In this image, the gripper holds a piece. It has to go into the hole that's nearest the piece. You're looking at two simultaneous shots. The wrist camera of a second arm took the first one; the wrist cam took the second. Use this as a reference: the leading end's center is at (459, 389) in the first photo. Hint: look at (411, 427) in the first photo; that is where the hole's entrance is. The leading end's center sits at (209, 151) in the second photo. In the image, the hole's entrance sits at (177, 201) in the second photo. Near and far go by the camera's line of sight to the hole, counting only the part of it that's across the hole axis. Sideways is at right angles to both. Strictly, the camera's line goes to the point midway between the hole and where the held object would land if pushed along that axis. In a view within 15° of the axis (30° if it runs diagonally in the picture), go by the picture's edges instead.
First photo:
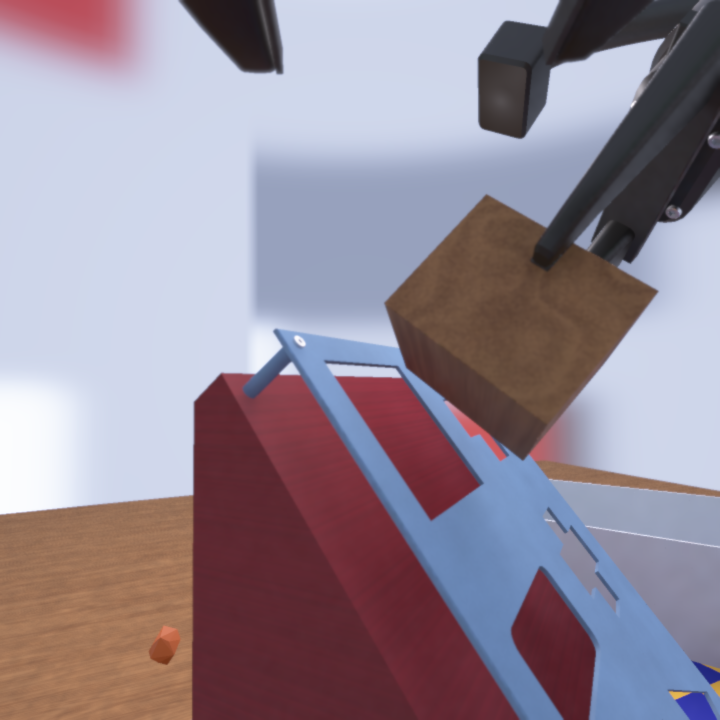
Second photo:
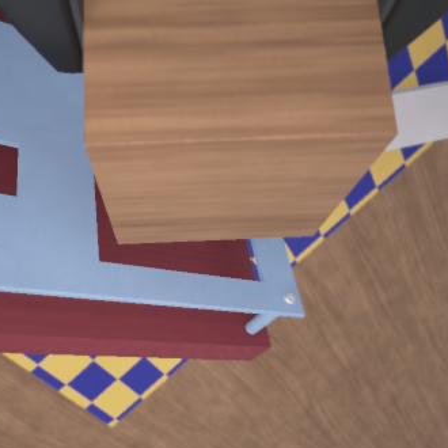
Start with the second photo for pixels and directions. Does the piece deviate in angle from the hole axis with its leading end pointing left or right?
right
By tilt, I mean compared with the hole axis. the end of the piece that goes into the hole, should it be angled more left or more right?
left
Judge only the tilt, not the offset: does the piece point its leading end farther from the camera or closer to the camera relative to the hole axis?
farther
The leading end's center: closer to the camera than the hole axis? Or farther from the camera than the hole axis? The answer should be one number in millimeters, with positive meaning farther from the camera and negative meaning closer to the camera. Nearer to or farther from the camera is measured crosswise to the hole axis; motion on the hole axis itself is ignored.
1.0
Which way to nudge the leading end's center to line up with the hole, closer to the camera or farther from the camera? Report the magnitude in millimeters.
closer, 1.0 mm
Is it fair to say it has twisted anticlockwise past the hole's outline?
No
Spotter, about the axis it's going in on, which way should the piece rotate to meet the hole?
Counterclockwise
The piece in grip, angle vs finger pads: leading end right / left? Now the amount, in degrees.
0.0 degrees
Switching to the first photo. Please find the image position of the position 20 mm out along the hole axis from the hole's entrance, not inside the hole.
(457, 390)
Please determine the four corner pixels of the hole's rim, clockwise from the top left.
(323, 359), (398, 365), (484, 483), (431, 521)
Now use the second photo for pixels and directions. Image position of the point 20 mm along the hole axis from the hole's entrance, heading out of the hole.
(205, 155)
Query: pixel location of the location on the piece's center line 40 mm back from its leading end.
(227, 31)
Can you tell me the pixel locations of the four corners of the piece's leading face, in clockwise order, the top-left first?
(114, 73), (293, 66), (312, 236), (118, 244)
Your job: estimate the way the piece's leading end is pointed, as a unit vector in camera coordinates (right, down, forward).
[-0.01, 0.18, 0.98]
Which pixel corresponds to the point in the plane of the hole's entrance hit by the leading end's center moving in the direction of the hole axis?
(180, 200)
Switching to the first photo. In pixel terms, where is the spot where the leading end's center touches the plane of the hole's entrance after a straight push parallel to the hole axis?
(410, 429)
